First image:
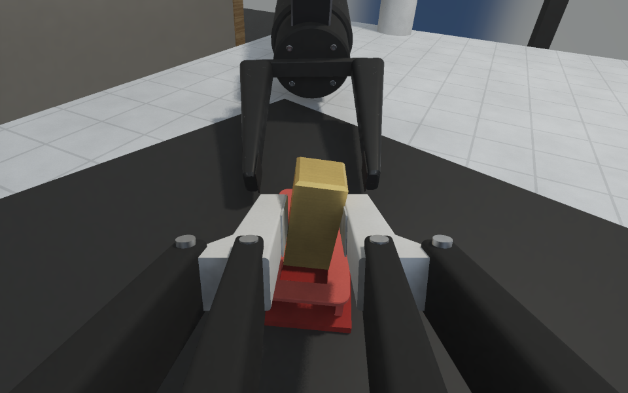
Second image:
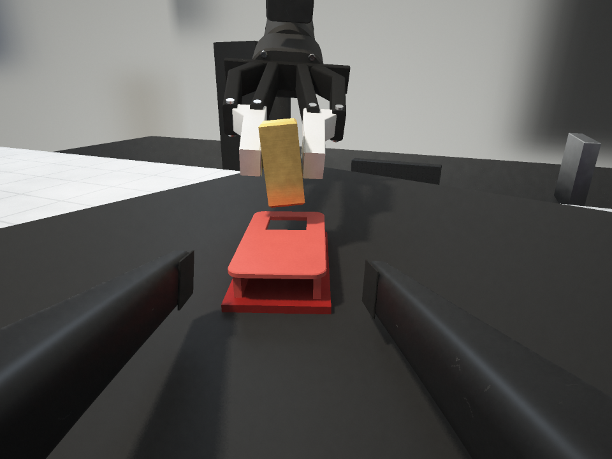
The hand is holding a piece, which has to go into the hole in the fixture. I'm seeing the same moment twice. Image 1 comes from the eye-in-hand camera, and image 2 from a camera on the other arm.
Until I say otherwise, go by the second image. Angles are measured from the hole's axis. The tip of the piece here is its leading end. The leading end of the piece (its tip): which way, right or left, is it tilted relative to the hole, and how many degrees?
Right, 5°
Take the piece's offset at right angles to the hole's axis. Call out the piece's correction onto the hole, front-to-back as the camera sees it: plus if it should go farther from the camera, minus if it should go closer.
-4 mm
